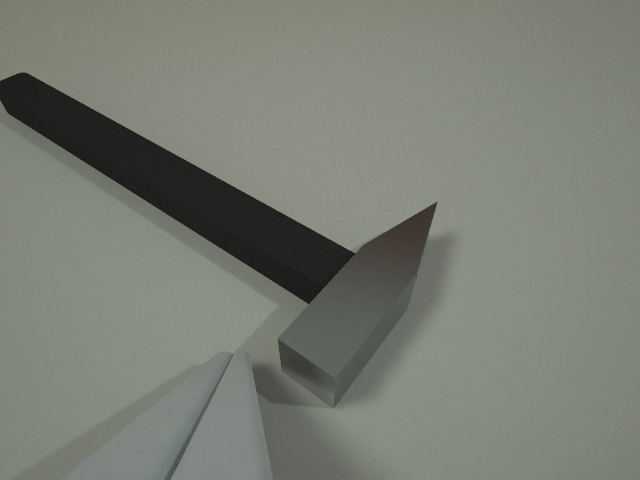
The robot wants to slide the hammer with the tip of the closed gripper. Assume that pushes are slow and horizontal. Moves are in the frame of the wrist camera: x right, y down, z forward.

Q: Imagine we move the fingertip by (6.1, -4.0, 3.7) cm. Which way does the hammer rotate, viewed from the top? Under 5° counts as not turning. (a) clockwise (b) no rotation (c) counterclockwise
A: c

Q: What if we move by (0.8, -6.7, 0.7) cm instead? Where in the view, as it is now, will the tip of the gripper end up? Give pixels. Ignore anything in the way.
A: (261, 156)

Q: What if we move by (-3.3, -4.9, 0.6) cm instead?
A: (138, 210)
